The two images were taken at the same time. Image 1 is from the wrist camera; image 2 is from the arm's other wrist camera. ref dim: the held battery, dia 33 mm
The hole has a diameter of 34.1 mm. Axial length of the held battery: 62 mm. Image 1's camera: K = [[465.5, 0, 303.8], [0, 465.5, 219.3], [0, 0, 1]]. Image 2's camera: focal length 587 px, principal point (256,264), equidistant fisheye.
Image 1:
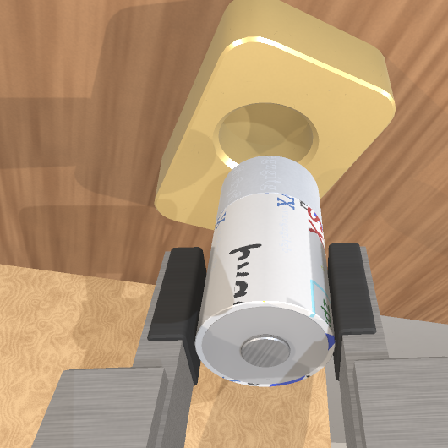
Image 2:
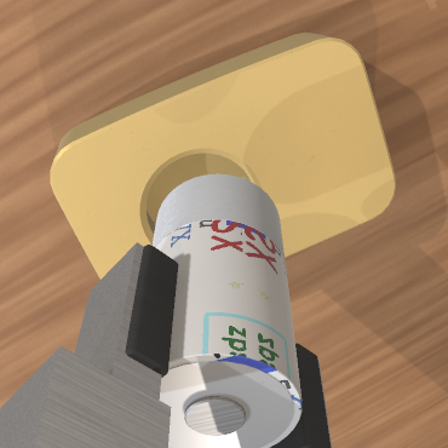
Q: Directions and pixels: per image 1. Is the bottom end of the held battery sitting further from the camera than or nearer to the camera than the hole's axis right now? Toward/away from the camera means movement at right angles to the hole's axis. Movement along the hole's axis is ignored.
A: Further
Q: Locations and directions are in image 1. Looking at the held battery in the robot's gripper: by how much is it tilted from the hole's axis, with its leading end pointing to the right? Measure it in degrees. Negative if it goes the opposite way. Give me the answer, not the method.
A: 1
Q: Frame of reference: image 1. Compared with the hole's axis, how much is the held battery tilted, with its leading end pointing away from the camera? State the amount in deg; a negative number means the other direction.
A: 16
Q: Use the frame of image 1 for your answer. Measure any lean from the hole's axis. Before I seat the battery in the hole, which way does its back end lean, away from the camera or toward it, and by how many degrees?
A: Toward the camera, by 16 degrees.
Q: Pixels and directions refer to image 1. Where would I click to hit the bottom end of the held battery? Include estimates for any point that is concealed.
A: (270,197)
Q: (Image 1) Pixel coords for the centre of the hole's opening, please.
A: (266,143)
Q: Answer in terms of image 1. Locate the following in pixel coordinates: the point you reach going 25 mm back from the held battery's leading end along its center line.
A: (268,246)
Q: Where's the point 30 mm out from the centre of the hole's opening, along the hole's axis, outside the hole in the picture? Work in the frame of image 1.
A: (266,211)
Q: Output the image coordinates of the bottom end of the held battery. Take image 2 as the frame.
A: (218,227)
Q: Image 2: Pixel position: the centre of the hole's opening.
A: (202,209)
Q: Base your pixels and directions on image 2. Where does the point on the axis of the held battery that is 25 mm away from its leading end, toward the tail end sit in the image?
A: (216,288)
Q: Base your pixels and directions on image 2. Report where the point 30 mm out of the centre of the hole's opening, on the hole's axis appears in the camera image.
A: (219,250)
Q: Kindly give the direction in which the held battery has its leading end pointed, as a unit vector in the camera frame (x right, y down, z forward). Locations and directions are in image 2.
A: [-0.04, -0.62, 0.78]
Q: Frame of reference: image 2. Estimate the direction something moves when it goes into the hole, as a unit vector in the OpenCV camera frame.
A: [-0.23, -0.43, 0.87]
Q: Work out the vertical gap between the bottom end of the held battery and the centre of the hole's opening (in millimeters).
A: 22.0
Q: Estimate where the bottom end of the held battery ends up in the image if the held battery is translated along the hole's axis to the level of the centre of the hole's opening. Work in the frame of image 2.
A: (206,199)
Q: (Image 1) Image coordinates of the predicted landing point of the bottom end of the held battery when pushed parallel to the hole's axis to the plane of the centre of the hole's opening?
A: (270,149)
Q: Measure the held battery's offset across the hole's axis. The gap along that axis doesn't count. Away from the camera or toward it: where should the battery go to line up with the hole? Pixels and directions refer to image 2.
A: Away from it
